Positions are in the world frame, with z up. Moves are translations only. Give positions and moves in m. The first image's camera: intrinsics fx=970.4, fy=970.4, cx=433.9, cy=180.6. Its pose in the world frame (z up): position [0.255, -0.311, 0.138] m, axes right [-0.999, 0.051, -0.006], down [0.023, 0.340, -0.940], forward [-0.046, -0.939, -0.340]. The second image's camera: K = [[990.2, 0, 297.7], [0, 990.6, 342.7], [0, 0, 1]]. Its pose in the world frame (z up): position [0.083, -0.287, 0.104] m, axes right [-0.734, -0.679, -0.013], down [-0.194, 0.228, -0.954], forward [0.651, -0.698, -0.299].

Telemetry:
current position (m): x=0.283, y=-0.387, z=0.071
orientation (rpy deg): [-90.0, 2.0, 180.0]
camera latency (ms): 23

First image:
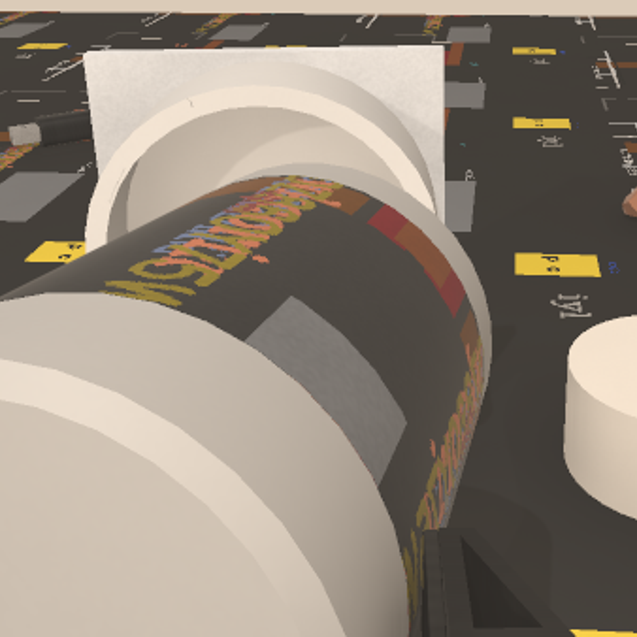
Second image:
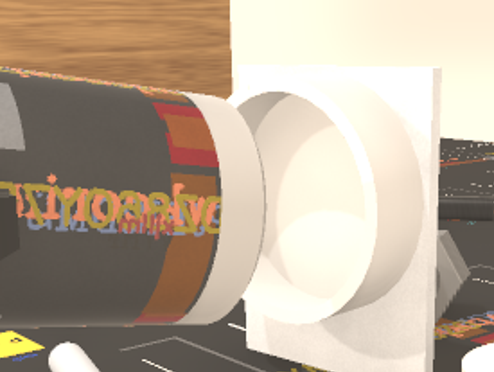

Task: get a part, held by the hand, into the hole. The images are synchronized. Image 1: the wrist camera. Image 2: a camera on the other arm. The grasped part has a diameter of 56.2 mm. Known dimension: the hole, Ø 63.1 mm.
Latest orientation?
[-90.0, 2.0, 180.0]
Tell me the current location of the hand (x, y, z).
x=0.283, y=-0.387, z=0.071
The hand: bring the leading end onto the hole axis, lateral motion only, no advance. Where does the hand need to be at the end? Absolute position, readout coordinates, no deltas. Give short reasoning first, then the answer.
Now at x=0.283, y=-0.387, z=0.071
Move by x=0.014, y=0.000, z=-0.005
x: 0.283 + 0.014 = 0.297
y: -0.387 + 0.000 = -0.387
z: 0.071 - 0.005 = 0.066
Final answer: x=0.297, y=-0.387, z=0.066
